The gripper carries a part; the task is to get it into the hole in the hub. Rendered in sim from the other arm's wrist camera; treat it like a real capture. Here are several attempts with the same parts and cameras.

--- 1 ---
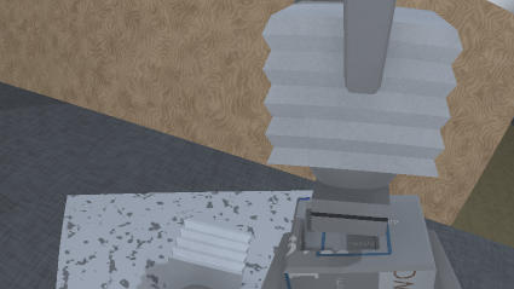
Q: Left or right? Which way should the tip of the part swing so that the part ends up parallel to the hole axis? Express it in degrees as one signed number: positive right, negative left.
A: 5
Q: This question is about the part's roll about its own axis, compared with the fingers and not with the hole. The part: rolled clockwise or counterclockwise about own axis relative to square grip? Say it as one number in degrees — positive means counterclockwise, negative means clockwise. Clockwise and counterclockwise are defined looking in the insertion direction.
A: -3
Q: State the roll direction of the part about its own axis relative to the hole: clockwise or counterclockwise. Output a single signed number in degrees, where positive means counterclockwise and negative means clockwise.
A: -3
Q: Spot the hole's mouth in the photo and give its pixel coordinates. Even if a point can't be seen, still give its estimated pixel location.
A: [338, 223]

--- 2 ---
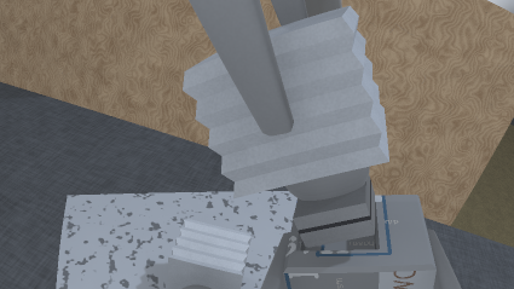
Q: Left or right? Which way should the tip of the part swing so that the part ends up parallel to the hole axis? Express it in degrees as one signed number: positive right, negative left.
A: -14
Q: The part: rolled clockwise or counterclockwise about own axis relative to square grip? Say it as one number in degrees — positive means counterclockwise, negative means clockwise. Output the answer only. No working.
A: 2
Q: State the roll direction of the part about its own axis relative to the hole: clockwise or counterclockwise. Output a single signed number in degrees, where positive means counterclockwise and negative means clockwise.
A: -2
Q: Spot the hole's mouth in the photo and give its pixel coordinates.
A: [338, 223]

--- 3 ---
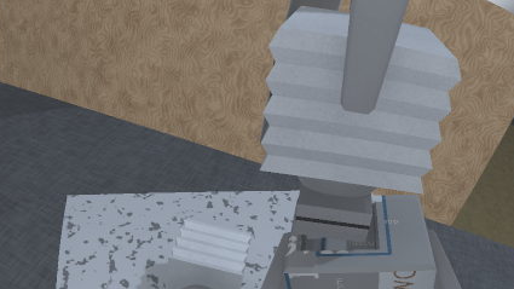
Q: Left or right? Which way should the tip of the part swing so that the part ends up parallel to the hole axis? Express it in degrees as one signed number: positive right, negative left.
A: 11
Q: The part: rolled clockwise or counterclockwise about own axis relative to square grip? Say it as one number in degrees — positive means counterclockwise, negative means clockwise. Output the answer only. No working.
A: 0
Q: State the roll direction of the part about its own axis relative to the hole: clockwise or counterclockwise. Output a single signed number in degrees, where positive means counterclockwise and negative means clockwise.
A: 0
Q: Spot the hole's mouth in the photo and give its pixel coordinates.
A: [338, 223]

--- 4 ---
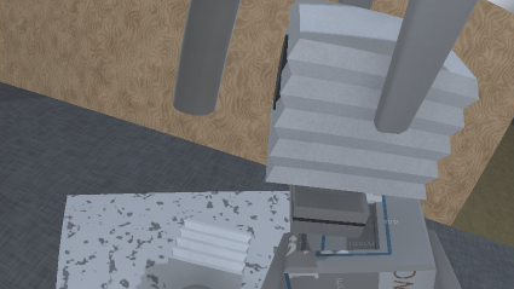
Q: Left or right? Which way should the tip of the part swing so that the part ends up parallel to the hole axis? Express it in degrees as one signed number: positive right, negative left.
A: 16
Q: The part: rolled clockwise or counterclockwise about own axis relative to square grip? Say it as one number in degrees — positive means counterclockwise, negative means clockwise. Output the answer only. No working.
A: -8
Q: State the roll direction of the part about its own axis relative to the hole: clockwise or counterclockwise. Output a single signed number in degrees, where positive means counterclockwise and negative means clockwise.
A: 8
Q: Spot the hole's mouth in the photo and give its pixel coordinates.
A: [338, 223]

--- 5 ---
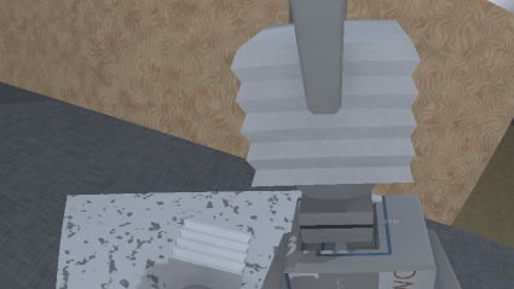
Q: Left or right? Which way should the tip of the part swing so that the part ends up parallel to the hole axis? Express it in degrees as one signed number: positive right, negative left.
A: 0
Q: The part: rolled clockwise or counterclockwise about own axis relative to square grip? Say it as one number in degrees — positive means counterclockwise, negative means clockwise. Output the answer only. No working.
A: 0
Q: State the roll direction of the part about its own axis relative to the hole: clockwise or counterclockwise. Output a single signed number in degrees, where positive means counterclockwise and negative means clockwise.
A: 0
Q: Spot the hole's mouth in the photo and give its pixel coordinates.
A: [338, 223]

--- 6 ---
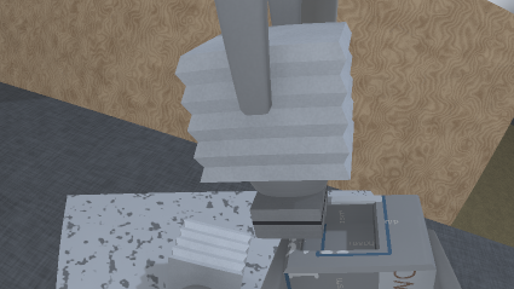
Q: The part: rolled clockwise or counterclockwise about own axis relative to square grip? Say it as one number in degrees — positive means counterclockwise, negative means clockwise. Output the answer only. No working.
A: 1
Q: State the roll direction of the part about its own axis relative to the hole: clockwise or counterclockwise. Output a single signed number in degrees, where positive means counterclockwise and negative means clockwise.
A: -2
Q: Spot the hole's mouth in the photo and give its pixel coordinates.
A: [338, 223]

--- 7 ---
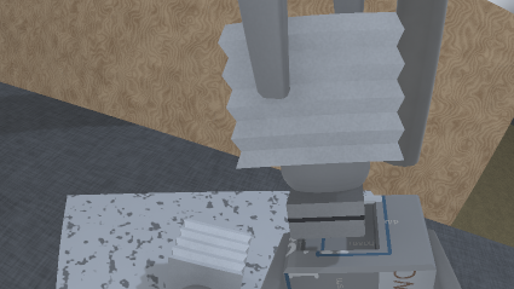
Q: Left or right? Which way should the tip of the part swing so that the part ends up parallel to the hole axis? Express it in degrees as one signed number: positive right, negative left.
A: 0
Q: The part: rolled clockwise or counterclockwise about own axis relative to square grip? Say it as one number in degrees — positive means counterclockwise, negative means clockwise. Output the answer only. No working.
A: 22
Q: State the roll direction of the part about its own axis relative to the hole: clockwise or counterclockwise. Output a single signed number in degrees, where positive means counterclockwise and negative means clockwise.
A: 1
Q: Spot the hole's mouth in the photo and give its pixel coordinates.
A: [338, 223]

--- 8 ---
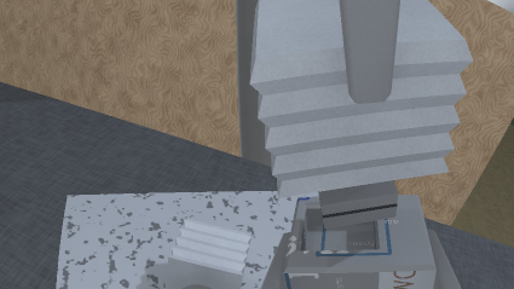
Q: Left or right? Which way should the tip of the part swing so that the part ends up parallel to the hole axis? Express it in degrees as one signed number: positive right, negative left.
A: 0
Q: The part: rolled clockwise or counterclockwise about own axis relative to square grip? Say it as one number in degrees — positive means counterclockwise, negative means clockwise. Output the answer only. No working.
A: 0
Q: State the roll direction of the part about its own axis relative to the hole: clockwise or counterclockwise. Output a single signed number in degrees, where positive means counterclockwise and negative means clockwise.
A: 10
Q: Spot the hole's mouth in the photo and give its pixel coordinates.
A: [338, 223]
